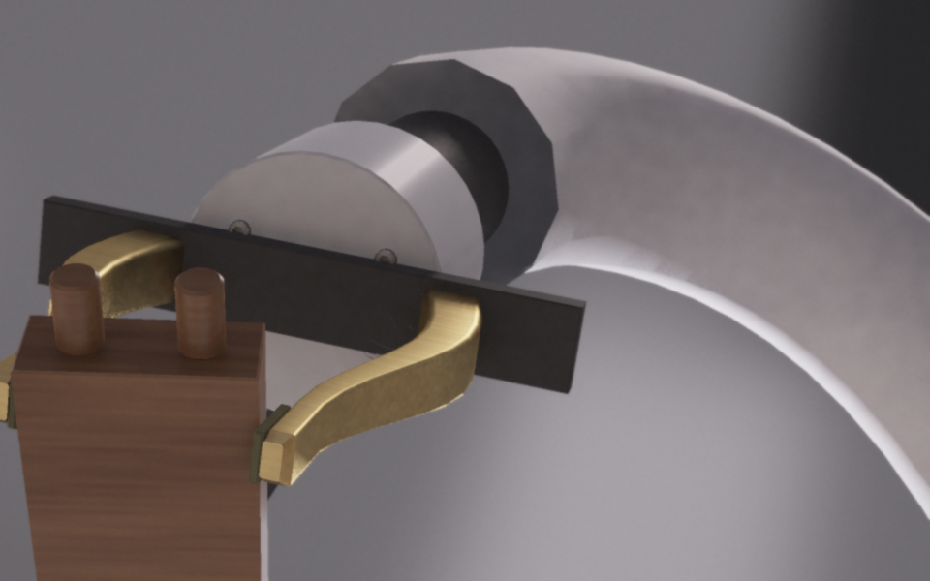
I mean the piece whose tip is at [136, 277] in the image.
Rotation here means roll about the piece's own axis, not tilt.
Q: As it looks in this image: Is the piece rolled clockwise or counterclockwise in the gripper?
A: Counterclockwise
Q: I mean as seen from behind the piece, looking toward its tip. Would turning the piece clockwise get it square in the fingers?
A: No
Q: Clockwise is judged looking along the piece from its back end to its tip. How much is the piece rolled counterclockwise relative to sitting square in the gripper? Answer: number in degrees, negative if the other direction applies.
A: -16
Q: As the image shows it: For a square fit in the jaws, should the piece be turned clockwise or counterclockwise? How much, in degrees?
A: 16° clockwise
